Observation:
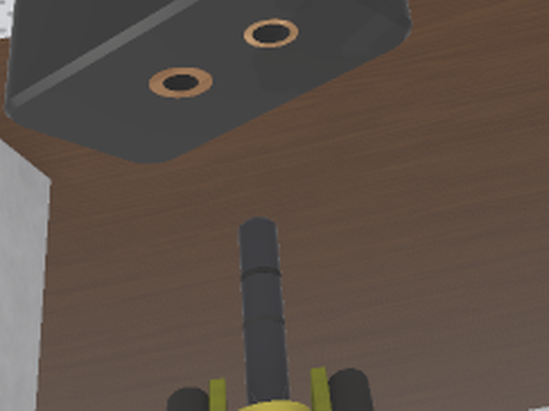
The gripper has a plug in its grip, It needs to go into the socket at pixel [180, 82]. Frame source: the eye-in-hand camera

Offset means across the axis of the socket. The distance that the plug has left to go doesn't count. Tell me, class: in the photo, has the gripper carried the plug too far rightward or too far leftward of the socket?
It has carried it too far rightward.

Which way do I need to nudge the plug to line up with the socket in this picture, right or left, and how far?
Left, 12.2 mm

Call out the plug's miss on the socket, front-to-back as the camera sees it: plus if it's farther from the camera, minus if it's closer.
-6.1 mm

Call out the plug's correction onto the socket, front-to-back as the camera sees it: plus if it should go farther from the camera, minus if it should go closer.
+6.1 mm

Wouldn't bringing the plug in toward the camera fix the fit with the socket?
No

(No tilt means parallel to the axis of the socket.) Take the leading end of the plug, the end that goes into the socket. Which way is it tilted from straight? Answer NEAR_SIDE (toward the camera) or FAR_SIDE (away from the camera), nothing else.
FAR_SIDE

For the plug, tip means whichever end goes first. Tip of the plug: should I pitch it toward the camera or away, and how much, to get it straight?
Toward, 8°
